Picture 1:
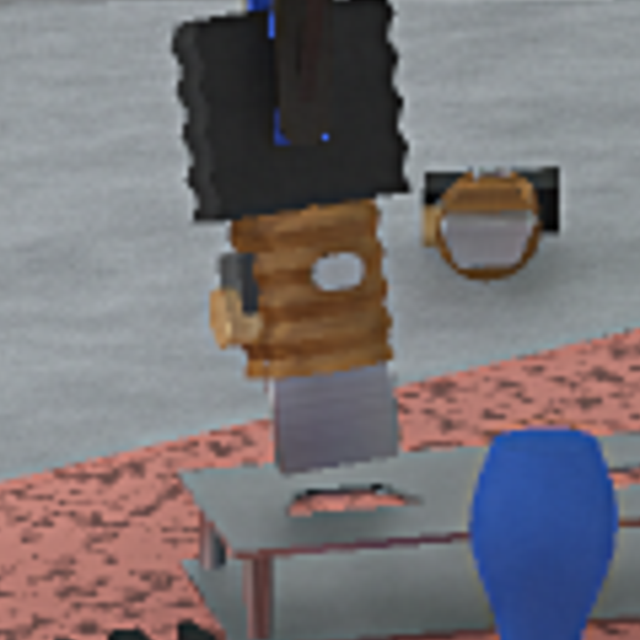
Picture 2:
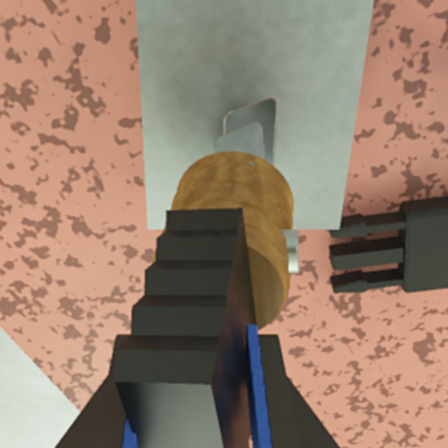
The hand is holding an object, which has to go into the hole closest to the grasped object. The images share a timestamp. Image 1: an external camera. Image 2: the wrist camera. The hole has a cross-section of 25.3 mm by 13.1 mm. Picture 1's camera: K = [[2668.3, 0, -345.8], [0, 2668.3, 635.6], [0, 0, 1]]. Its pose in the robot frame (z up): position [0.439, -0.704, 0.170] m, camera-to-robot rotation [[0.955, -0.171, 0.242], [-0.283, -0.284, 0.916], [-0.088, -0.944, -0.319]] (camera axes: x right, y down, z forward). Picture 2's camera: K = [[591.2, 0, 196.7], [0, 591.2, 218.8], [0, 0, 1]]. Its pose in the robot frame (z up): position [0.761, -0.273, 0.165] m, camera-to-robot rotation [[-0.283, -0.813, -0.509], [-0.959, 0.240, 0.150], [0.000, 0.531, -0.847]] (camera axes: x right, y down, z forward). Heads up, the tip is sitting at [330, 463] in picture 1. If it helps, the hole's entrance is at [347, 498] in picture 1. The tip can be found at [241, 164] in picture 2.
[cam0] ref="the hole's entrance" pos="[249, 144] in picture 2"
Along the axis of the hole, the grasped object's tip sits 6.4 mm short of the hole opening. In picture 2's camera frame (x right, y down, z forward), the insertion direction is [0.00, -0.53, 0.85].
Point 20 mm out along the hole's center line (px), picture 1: [346, 396]
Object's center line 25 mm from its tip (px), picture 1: [315, 333]
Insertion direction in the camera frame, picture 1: [0.09, 0.94, 0.32]
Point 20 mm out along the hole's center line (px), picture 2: [255, 180]
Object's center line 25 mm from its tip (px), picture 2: [231, 219]
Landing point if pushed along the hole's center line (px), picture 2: [240, 153]
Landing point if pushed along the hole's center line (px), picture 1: [330, 496]

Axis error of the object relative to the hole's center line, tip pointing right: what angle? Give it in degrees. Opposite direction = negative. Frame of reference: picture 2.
9.7

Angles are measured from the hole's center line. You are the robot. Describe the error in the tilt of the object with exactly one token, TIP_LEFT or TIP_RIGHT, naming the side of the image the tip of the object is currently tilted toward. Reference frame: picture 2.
TIP_RIGHT

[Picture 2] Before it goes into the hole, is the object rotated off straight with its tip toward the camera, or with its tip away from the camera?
It's rotated with its tip toward the camera.

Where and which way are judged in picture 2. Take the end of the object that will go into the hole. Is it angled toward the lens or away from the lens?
Toward the lens

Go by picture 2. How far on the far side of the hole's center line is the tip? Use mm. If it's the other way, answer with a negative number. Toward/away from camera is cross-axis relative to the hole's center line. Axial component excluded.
2.1

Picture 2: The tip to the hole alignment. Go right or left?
Right

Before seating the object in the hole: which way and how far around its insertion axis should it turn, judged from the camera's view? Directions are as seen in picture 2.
clockwise 8.1°
